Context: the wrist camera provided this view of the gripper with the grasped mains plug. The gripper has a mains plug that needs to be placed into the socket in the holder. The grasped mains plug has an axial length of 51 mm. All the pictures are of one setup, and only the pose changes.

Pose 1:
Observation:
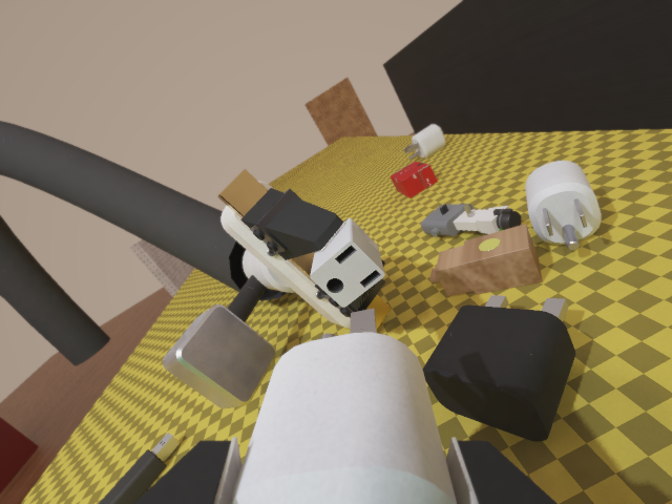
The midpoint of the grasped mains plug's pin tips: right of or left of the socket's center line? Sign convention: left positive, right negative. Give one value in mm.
-0.5
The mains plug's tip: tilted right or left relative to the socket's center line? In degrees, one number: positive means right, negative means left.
1.9
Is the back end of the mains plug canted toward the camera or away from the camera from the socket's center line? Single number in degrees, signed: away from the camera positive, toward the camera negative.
-2.5
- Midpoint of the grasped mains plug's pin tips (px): (349, 335)
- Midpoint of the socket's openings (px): (347, 275)
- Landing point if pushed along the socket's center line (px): (348, 281)
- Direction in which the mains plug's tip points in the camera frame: [0.06, -0.37, 0.93]

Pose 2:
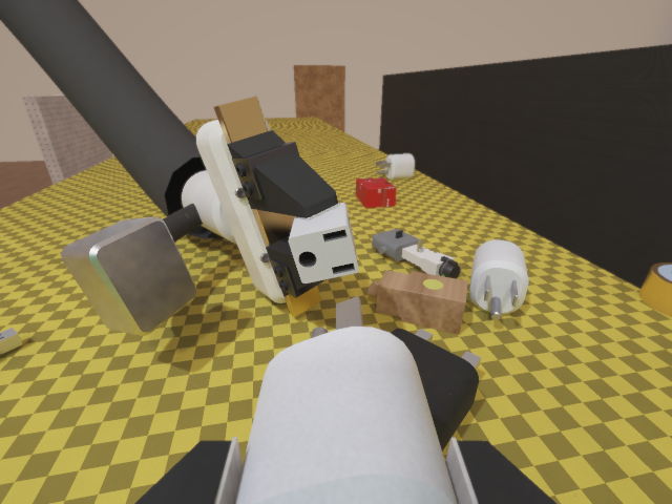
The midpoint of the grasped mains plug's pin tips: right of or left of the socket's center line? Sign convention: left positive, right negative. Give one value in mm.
-4.5
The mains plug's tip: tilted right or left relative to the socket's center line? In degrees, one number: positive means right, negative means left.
0.4
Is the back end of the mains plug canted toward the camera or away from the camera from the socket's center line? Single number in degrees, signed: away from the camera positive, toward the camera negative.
0.1
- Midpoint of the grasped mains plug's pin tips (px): (339, 325)
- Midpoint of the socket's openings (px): (324, 255)
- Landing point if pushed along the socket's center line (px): (337, 272)
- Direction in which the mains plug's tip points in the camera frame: [-0.01, -0.45, 0.90]
